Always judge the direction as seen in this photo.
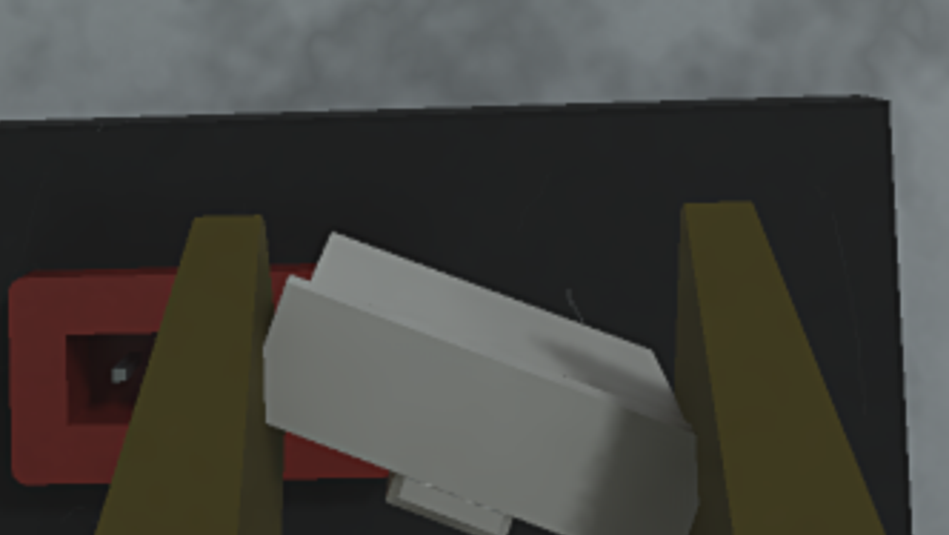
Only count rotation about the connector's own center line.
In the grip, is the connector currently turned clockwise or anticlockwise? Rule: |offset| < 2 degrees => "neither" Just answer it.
Clockwise

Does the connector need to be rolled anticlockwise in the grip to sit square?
Yes
